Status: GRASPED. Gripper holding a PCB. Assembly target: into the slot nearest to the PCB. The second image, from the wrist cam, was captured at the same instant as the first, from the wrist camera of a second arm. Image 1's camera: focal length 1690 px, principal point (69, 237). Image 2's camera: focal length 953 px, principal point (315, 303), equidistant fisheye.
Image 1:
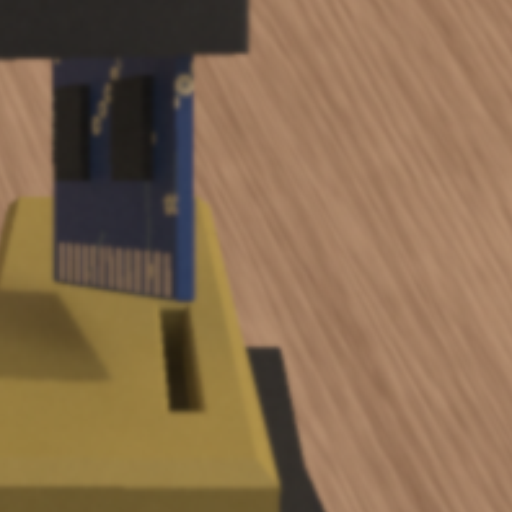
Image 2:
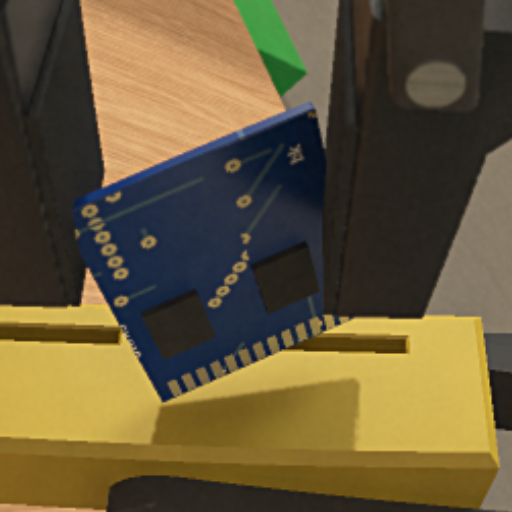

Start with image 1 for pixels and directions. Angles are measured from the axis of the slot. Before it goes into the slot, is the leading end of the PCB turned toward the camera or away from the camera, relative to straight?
toward
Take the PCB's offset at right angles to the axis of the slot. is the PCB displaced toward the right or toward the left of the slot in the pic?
toward the left
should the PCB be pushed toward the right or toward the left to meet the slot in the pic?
toward the right
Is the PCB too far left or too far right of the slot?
left
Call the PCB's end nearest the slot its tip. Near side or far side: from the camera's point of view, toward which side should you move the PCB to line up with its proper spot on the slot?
Near side
